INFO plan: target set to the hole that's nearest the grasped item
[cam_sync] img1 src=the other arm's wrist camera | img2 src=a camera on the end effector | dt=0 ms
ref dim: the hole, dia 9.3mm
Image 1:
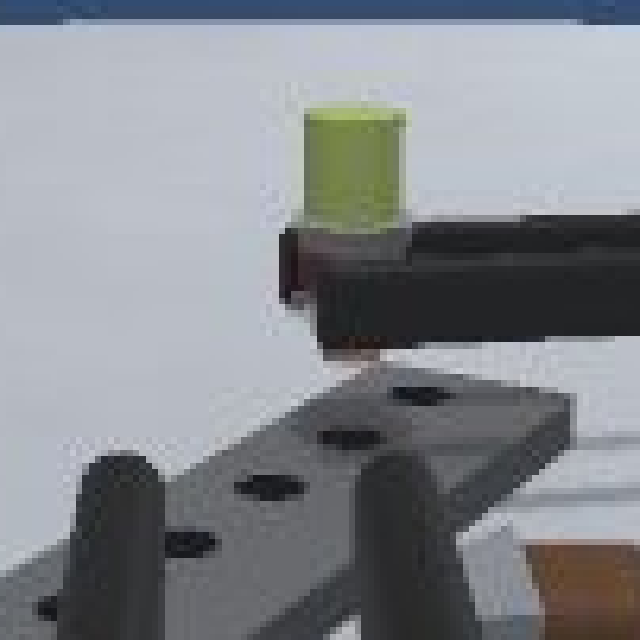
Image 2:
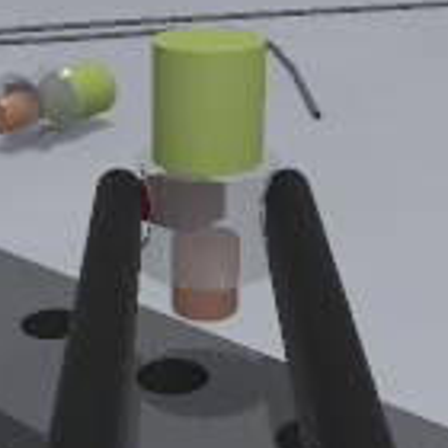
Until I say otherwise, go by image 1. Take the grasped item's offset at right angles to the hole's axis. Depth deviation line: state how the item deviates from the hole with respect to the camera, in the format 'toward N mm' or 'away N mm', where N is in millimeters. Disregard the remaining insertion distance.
away 4.1 mm
